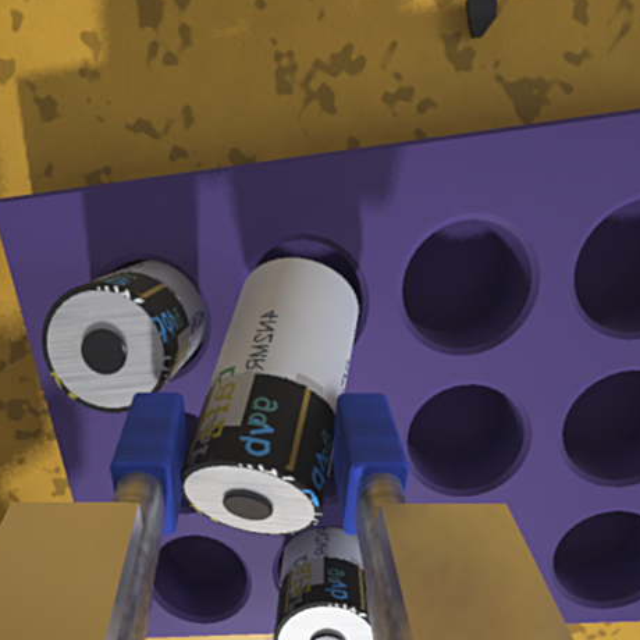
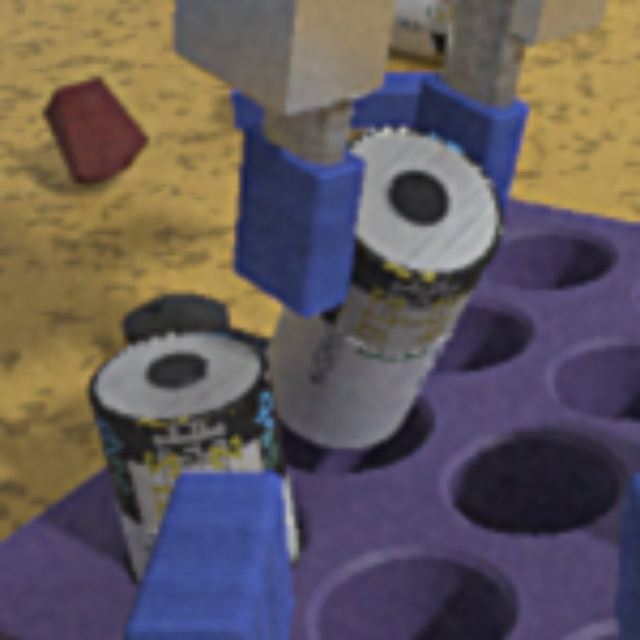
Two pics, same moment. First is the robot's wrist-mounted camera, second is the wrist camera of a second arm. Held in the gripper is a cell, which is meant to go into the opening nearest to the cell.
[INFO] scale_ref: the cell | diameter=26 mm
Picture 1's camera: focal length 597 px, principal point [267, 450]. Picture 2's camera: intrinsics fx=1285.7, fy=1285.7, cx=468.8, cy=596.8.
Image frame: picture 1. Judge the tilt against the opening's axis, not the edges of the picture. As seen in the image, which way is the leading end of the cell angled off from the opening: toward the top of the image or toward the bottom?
top
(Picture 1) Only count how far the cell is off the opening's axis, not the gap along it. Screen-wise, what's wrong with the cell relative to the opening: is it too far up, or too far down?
It's too far up on the screen.
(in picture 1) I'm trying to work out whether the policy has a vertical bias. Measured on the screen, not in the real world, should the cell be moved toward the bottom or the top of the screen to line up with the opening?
Bottom
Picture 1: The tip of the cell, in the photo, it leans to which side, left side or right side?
right
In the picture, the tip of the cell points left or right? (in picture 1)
right
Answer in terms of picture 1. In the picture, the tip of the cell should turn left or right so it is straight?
left
